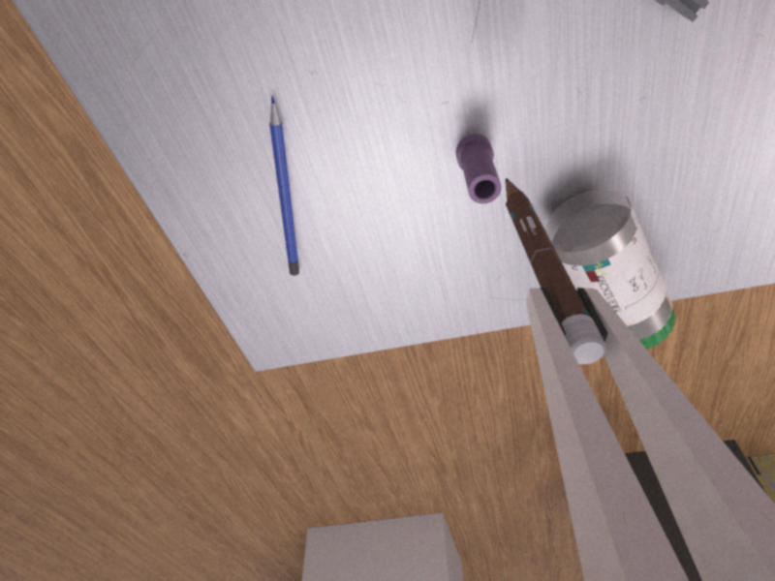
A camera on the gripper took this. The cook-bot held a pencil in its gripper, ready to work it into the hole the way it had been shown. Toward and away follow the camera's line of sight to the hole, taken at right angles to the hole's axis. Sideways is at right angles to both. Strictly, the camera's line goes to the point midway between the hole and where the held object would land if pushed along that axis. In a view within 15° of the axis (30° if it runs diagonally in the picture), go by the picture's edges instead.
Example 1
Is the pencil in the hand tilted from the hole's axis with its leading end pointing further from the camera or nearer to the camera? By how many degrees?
5.3 degrees further

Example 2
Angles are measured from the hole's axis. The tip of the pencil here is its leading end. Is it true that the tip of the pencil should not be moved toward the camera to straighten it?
No

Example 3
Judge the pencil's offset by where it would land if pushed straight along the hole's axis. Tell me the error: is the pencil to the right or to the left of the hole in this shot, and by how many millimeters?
To the right, 11 millimeters

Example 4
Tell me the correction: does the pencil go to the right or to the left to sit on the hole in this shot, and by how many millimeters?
To the left, 11 millimeters

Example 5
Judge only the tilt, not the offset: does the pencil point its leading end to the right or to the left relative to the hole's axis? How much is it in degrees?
2.0 degrees left

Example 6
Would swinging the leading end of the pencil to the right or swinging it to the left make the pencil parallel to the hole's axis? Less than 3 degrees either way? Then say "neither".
neither

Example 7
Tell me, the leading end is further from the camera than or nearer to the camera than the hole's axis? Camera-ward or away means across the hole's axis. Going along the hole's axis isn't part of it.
Nearer

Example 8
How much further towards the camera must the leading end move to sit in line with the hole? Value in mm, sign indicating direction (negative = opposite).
-15
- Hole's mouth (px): (484, 189)
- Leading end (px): (506, 178)
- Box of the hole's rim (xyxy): [474, 180, 495, 198]
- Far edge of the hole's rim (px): (487, 197)
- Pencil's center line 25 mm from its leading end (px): (517, 202)
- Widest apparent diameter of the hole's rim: 21 px
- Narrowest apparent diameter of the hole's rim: 18 px
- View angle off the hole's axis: 31.9 degrees
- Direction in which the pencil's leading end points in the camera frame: [0.00, -0.58, 0.81]
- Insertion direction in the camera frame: [0.00, -0.66, 0.75]
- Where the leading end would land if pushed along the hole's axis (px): (498, 156)
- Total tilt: 5.7 degrees
